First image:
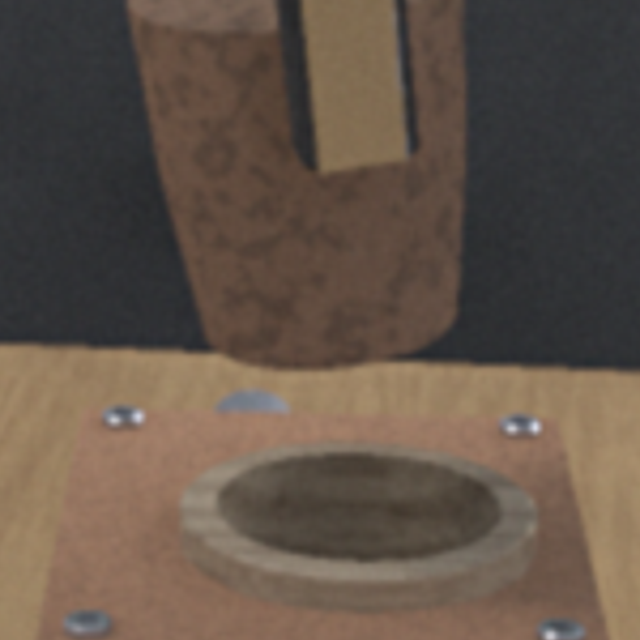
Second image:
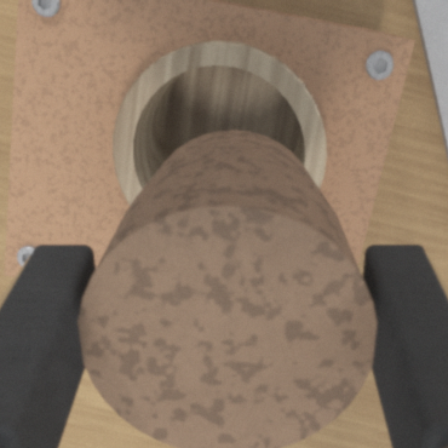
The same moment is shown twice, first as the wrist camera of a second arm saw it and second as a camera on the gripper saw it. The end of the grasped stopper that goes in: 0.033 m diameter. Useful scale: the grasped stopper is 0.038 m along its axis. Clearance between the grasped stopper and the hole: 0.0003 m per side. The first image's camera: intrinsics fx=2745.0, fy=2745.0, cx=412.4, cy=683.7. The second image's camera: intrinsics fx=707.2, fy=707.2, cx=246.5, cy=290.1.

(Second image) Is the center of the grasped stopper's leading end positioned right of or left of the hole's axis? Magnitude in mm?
4.3 mm right
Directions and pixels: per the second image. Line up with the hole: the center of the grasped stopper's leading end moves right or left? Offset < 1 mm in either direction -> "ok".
Left
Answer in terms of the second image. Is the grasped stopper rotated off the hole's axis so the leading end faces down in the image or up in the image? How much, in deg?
8° up
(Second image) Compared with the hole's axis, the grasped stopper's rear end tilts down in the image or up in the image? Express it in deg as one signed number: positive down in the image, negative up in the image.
8
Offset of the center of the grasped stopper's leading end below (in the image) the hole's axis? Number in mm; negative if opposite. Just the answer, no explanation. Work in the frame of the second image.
4.7
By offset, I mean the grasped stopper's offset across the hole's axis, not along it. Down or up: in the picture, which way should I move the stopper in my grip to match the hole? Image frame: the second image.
up
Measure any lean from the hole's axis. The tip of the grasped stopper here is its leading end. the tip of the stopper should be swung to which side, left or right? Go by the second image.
right
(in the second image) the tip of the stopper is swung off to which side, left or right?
left
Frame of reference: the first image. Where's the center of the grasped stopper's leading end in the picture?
(331, 319)
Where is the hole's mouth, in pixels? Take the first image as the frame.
(359, 504)
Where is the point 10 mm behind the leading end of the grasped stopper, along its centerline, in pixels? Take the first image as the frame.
(321, 235)
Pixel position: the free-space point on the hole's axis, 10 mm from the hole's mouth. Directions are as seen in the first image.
(361, 424)
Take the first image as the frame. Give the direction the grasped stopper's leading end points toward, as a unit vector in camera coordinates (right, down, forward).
[0.09, 0.86, 0.50]
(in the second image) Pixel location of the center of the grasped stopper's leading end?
(233, 213)
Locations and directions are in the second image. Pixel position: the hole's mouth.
(218, 155)
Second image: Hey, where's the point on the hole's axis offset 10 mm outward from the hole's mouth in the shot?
(214, 166)
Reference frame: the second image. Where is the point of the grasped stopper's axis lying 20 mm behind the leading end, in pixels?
(230, 270)
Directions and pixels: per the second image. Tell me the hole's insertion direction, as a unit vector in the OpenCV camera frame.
[0.04, -0.37, 0.93]
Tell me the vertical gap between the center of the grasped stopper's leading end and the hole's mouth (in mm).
24.2
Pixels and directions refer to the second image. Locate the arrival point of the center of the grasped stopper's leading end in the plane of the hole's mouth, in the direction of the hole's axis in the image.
(241, 179)
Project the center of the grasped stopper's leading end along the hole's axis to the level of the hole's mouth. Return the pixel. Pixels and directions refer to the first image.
(326, 520)
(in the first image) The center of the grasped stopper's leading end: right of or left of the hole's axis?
Left
